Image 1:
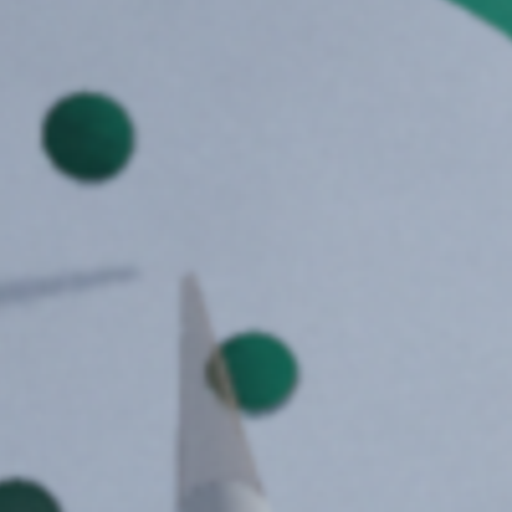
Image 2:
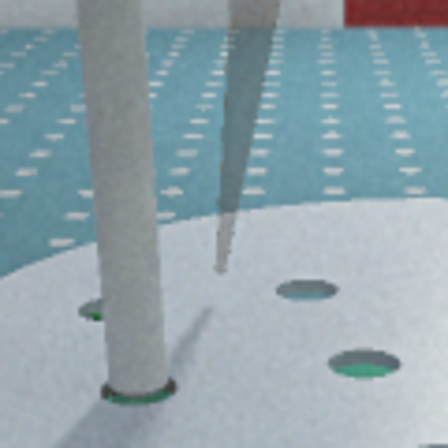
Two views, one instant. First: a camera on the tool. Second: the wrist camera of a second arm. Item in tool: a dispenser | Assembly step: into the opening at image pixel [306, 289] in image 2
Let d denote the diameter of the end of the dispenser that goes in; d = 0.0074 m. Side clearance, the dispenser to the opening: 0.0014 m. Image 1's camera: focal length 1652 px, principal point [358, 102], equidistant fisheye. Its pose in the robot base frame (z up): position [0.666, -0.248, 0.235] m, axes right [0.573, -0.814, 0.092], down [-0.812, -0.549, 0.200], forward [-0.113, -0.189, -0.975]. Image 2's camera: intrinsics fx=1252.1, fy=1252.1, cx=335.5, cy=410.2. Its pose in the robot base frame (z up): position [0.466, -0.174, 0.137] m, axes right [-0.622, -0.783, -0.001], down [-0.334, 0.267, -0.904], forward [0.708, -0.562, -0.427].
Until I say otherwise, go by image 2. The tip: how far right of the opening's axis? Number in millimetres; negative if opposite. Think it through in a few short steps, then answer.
Tip at [219, 273], opening at [306, 289]
Gap along the axis ≈ 3.6 mm
Pushed straight in, it lands at [220, 295]
Its miss has a component of 86.3 px left
Scale that way ≈ 6.32 px/mm
Offset = 86.3 / 6.32 = 13.7 mm
Answer: -13.7
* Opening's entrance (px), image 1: [252, 375]
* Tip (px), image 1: [189, 278]
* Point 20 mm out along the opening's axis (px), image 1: [258, 450]
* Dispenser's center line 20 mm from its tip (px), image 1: [202, 374]
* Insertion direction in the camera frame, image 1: [-0.09, -0.20, 0.98]
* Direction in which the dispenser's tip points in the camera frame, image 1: [-0.15, -0.34, 0.93]
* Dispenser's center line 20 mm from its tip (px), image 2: [236, 147]
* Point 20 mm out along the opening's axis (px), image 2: [305, 166]
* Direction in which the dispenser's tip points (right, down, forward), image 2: [-0.16, 0.90, 0.41]
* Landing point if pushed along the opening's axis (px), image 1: [189, 268]
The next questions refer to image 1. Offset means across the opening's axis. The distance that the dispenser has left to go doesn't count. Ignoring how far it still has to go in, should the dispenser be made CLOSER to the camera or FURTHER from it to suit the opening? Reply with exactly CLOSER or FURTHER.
FURTHER
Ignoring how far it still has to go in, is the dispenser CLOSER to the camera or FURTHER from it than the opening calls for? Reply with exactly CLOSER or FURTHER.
CLOSER
